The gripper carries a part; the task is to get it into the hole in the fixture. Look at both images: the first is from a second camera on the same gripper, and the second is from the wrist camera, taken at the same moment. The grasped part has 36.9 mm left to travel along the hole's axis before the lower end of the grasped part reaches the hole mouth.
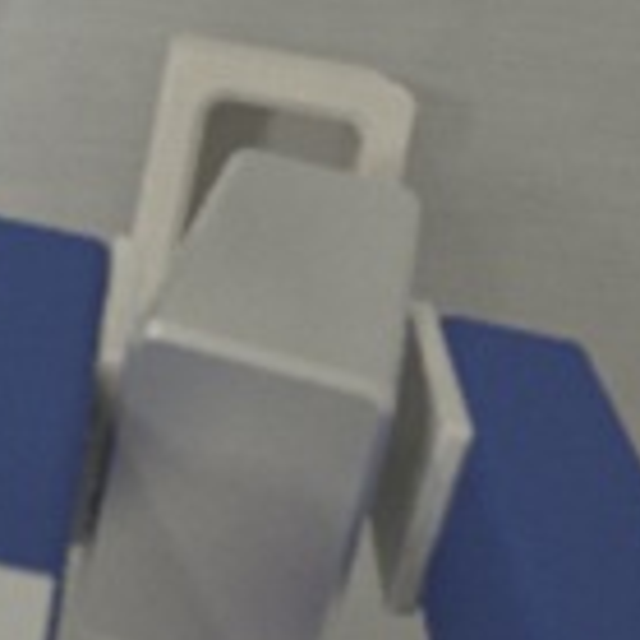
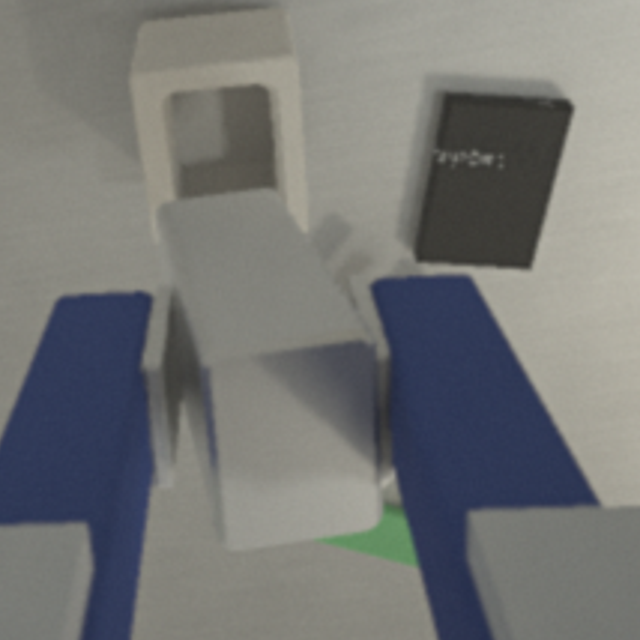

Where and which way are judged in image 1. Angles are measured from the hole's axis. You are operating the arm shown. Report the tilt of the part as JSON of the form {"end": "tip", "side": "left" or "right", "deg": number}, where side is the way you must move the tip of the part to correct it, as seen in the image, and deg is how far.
{"end": "tip", "side": "left", "deg": 11}
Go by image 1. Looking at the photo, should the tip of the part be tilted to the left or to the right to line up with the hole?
To the left.
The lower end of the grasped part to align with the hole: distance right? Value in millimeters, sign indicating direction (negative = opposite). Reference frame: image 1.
0.0
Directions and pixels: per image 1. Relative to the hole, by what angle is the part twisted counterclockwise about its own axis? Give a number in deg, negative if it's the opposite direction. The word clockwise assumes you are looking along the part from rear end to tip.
-2
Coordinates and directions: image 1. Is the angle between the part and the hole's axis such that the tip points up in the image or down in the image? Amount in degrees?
Up, 7 degrees
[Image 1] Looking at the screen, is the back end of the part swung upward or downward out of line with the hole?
downward
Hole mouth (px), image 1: (267, 217)
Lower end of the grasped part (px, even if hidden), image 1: (298, 287)
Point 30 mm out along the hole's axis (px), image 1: (291, 273)
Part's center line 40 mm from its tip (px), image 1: (237, 477)
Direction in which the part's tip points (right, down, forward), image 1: [0.23, -0.27, 0.94]
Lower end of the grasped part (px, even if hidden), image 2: (222, 272)
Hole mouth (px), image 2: (221, 157)
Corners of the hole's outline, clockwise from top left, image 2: (159, 96), (270, 85), (280, 215), (177, 224)
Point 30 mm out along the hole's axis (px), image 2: (222, 246)
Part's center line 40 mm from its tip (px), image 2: (283, 415)
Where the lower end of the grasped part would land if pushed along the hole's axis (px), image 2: (221, 158)
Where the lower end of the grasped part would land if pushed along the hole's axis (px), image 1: (267, 216)
